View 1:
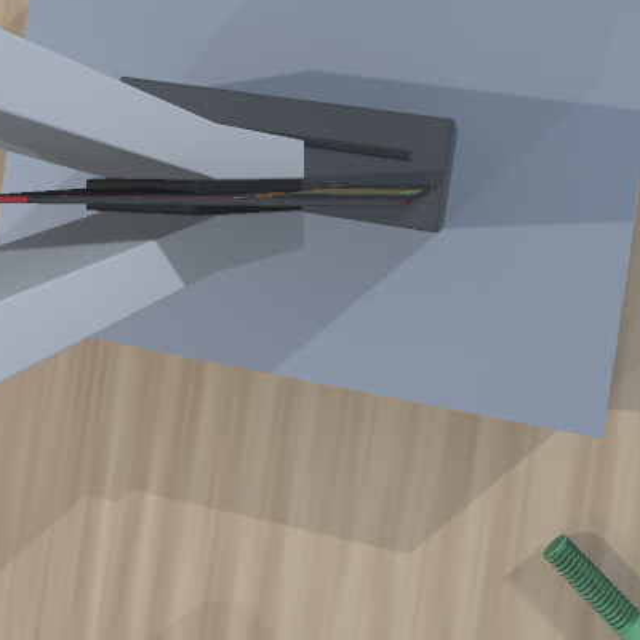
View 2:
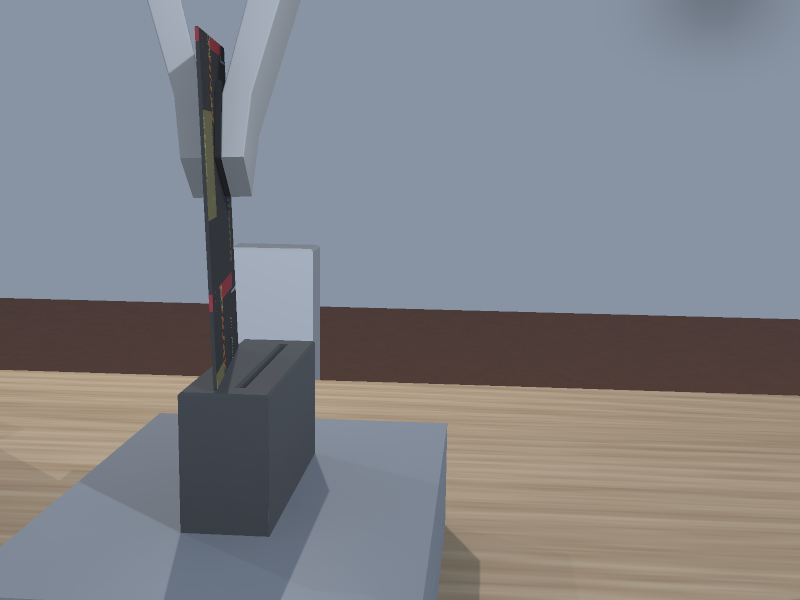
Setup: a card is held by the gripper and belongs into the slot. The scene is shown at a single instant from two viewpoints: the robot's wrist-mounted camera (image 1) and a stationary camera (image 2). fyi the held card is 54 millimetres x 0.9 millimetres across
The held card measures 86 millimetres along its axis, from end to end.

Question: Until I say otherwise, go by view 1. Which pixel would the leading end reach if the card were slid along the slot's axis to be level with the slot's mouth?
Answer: (298, 185)
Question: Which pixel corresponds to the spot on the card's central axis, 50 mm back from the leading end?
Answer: (241, 192)
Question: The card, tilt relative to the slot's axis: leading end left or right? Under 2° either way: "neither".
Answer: neither
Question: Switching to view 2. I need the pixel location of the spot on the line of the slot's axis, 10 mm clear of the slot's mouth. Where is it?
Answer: (263, 327)
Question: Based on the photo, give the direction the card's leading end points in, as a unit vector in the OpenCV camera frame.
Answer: [0.02, 0.99, 0.15]
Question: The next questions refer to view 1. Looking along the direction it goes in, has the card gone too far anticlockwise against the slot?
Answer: Yes
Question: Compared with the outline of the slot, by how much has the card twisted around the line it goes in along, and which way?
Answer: Anticlockwise, 8°.
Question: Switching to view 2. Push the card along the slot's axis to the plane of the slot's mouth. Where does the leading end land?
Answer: (227, 367)
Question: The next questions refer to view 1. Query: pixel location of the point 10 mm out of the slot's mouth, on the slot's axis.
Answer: (263, 135)
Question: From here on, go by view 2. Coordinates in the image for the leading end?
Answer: (227, 366)
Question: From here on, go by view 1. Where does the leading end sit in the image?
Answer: (297, 185)
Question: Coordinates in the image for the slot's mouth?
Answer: (272, 138)
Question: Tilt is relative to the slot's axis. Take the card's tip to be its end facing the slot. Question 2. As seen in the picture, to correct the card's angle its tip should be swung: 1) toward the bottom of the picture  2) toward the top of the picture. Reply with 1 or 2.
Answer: 1
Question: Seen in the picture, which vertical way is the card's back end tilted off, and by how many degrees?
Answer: Down, 2°
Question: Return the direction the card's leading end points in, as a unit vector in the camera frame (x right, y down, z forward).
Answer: [0.25, 0.00, 0.97]
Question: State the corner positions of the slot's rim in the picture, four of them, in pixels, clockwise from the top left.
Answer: (149, 118), (404, 153), (403, 160), (148, 124)
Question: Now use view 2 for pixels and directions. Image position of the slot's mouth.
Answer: (263, 363)
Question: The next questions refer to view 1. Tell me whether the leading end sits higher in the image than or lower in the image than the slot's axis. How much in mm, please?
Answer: Lower, 9.4 mm
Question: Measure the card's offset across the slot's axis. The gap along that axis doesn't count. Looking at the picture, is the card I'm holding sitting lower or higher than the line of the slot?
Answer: lower
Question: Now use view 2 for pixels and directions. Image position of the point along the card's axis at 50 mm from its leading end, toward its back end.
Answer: (217, 179)
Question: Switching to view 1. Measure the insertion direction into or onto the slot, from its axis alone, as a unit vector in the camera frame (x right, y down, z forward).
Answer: [0.25, 0.04, 0.97]
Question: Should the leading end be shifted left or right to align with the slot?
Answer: Left
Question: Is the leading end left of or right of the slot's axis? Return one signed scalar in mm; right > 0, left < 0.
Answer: +5.1
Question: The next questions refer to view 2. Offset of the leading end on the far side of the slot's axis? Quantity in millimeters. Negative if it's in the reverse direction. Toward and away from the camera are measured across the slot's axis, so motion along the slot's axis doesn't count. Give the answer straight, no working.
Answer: -4.3
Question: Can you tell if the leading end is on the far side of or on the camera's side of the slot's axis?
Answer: Camera's side
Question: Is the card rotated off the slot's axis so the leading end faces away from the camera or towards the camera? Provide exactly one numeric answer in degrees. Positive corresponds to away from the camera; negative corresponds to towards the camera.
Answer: -1
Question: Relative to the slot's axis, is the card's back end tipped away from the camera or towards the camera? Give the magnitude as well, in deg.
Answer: Away, 1°
